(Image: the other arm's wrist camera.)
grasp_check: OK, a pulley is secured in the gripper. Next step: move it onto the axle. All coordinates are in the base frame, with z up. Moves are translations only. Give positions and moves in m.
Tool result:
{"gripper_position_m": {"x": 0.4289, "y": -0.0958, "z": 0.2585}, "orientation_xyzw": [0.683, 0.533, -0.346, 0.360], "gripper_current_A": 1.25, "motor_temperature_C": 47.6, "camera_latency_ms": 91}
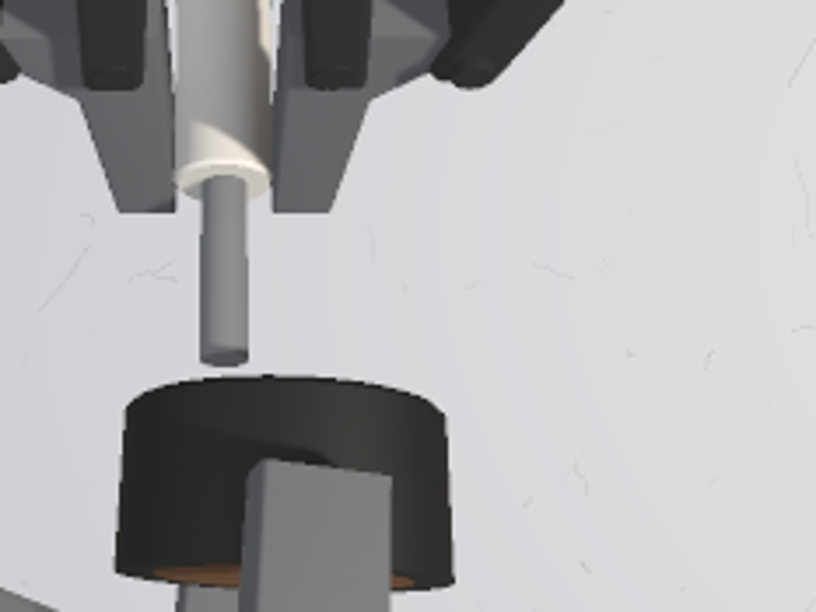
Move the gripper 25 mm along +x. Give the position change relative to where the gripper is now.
{"x": 0.0250, "y": 0.0000, "z": 0.0000}
